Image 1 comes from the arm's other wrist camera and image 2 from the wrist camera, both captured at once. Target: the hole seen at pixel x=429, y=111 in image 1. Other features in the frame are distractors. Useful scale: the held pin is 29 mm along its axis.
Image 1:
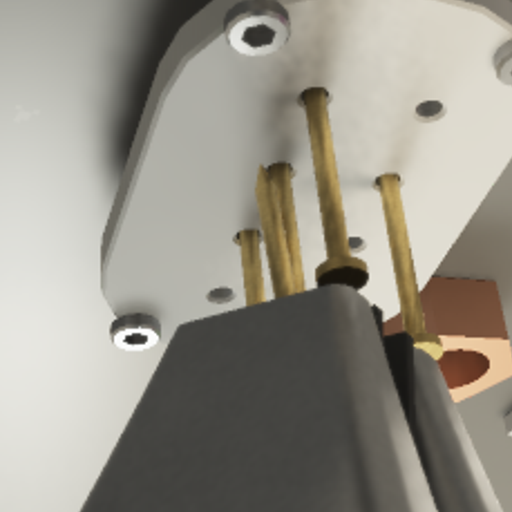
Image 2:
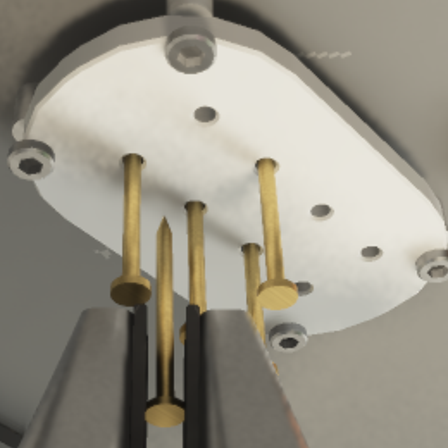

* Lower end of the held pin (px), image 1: (260, 165)
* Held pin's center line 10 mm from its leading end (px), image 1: (277, 253)
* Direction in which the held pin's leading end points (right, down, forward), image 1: [-0.18, -0.80, 0.57]
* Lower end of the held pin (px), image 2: (164, 217)
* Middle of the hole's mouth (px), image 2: (204, 116)
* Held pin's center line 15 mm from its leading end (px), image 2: (164, 313)
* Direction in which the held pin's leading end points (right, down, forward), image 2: [-0.02, -0.74, 0.67]
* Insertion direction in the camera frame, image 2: [-0.02, -0.78, 0.62]
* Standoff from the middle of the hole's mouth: 1.3 mm
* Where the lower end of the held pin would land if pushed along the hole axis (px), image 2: (164, 208)
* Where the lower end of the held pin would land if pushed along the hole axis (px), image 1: (259, 153)
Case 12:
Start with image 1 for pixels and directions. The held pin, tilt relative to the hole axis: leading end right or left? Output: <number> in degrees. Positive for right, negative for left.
-3.1
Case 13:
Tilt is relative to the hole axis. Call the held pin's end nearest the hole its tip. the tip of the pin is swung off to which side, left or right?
left
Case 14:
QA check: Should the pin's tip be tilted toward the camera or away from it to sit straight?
The tip should be tilted 1.5° toward the camera.
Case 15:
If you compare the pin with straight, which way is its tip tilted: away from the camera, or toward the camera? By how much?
Away from the camera, 1.5 degrees
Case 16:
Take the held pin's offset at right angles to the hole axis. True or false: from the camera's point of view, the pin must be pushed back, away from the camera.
False
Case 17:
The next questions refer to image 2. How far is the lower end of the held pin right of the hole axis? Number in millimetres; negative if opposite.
-5.0
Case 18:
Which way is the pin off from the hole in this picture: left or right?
left
